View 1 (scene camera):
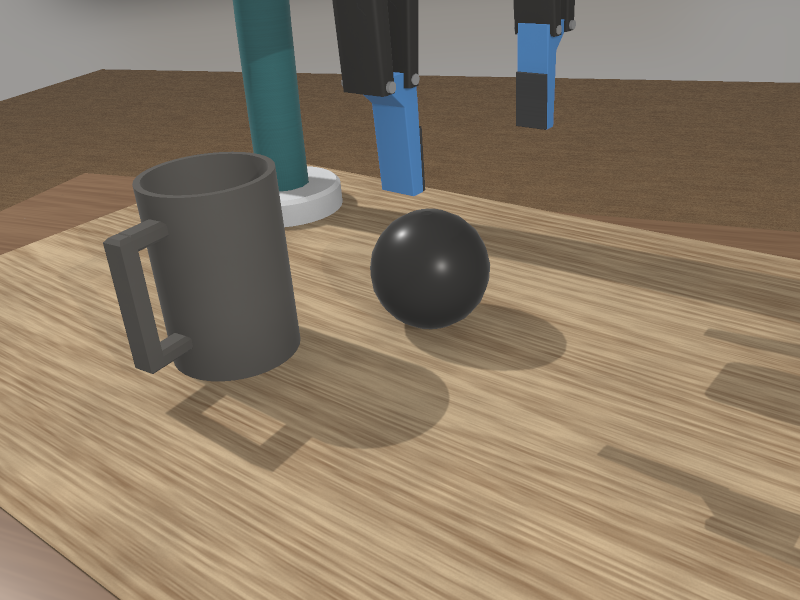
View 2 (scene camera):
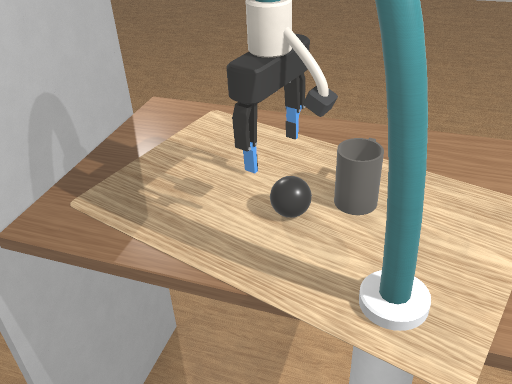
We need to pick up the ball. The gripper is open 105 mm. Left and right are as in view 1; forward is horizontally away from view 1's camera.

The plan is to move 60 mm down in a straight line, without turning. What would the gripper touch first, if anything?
Nothing
